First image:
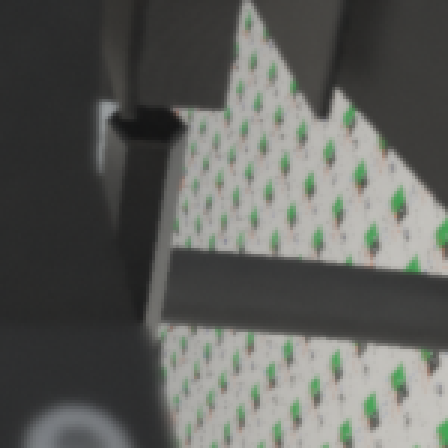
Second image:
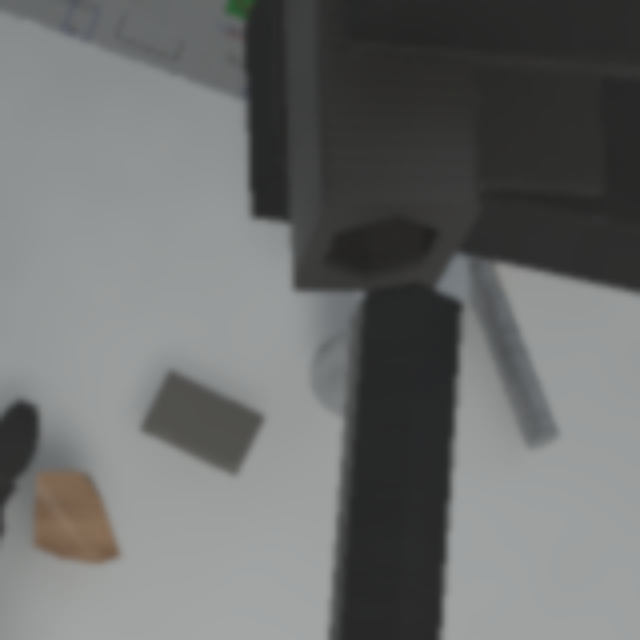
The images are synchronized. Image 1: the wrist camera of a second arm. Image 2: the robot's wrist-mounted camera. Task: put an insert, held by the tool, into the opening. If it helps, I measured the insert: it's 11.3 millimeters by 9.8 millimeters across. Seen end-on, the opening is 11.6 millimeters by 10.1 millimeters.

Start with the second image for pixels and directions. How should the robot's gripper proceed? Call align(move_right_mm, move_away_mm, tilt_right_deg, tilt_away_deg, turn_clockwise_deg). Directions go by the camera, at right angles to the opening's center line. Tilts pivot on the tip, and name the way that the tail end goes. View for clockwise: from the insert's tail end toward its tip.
align(-2.1, 0.0, 5, 1, 0)
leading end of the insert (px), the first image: [148, 120]
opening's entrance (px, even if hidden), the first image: [156, 73]
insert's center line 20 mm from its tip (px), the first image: [134, 225]
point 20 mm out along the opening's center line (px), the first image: [142, 191]
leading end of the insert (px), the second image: [406, 306]
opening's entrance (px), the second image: [382, 249]
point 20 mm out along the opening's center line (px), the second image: [388, 443]
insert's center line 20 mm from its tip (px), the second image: [393, 502]
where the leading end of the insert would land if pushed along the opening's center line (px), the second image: [404, 246]
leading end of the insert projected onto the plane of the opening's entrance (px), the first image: [152, 81]
